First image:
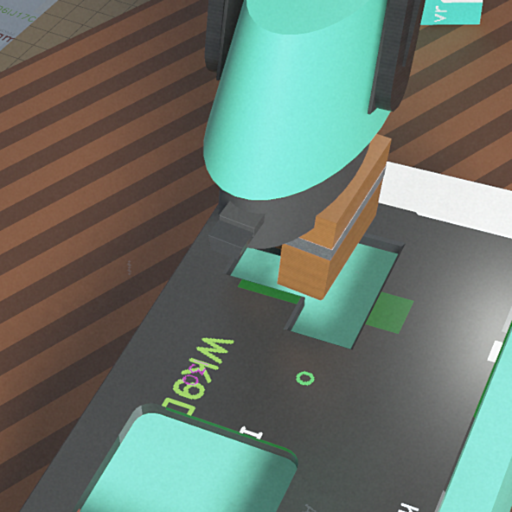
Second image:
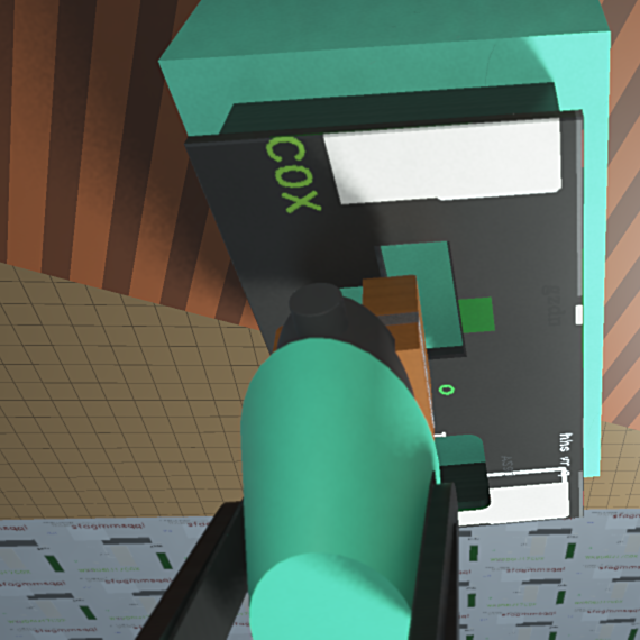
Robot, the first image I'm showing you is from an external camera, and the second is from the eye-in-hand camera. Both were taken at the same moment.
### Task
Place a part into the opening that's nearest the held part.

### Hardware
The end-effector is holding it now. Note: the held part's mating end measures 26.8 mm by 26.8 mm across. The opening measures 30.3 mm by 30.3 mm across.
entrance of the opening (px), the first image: [305, 273]
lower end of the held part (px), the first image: [286, 237]
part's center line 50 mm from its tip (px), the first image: [315, 27]
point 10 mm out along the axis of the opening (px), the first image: [306, 238]
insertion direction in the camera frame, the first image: [0.11, 0.68, 0.73]
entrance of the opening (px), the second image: [380, 308]
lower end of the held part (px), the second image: [353, 333]
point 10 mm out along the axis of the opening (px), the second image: [376, 343]
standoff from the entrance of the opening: 7.7 mm
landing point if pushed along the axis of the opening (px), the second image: [357, 306]
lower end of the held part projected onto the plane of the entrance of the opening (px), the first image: [286, 264]

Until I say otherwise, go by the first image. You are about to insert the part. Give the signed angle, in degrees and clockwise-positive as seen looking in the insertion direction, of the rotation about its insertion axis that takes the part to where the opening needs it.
-2°

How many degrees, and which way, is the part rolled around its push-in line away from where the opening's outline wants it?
2° clockwise.

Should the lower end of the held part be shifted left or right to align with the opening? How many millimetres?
right, 3.8 mm

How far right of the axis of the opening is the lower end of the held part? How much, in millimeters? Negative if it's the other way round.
-3.8

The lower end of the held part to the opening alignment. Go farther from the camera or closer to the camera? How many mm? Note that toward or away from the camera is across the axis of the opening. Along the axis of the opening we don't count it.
closer, 2.5 mm

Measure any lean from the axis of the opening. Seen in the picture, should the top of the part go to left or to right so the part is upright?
left

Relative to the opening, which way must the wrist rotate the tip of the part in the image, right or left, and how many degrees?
Right, 5 degrees
